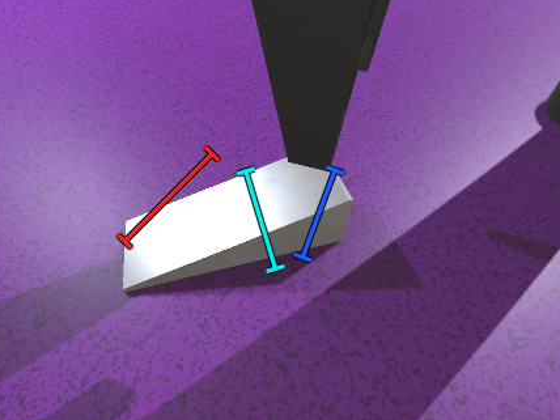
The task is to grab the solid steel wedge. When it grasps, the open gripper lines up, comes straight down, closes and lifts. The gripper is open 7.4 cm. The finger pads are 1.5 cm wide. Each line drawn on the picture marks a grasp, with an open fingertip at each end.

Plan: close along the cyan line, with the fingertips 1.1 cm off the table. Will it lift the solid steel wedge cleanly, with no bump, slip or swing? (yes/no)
yes
